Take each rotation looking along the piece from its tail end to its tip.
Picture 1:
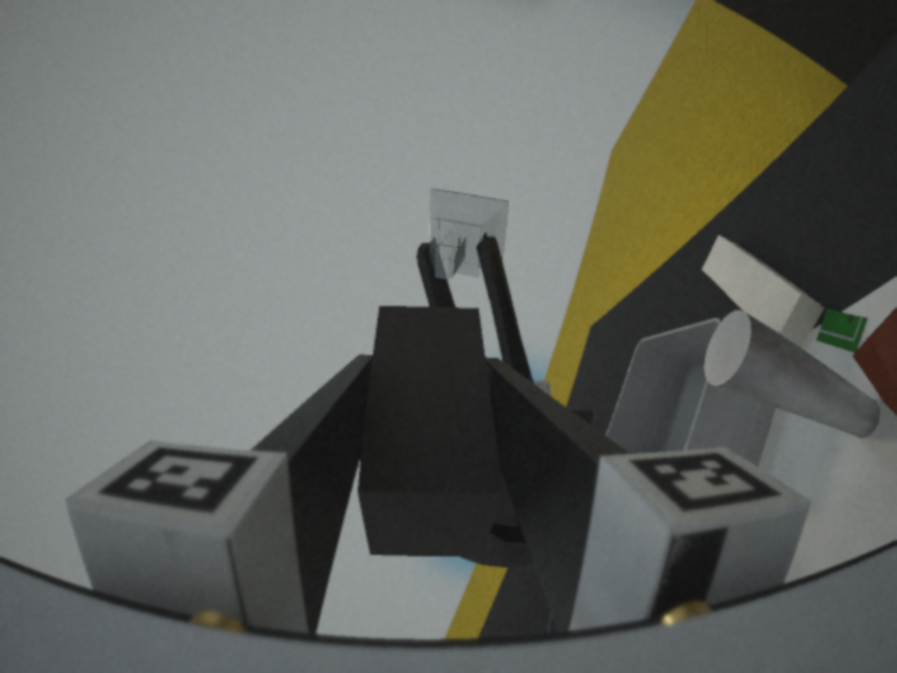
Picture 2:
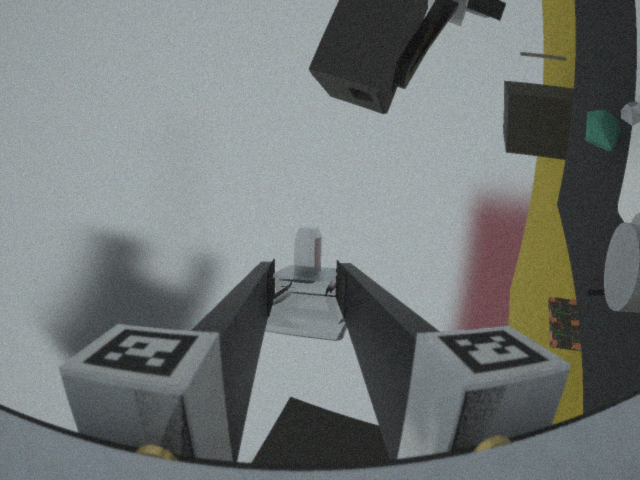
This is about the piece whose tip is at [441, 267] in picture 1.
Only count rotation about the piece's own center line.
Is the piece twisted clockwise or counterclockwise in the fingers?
counterclockwise
